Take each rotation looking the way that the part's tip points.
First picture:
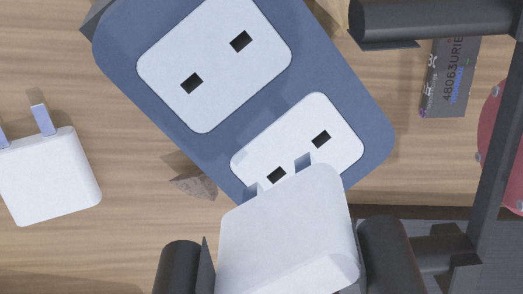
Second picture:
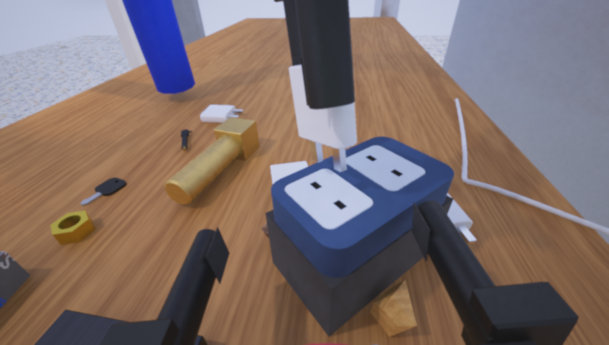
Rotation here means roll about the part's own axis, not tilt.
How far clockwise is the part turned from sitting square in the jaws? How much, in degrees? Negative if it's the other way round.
-25.7
